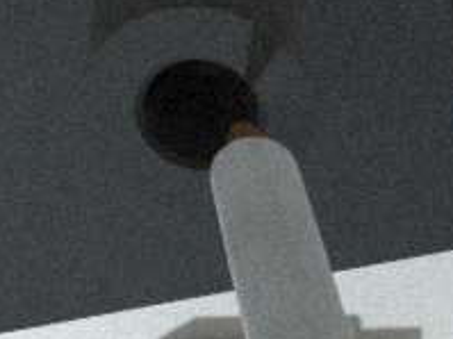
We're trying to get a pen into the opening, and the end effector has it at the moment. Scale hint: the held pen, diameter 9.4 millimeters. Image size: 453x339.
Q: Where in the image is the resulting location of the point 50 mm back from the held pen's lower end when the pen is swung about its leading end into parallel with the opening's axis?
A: (255, 324)

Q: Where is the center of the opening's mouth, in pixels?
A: (201, 114)

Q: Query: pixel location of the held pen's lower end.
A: (239, 119)

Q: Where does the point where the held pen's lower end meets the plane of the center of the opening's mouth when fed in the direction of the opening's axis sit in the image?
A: (239, 111)

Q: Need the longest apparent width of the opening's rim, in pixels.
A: 118 px

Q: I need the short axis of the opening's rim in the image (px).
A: 100 px

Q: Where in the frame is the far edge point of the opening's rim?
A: (204, 164)

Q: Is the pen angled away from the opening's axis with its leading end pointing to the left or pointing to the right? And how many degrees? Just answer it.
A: Left, 4°

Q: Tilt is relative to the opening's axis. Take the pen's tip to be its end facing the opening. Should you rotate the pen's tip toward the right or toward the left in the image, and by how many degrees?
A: Toward the right, 4°

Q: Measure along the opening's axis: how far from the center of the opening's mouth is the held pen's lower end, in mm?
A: 2.3 mm

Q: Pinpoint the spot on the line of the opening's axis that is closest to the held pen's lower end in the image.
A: (201, 121)
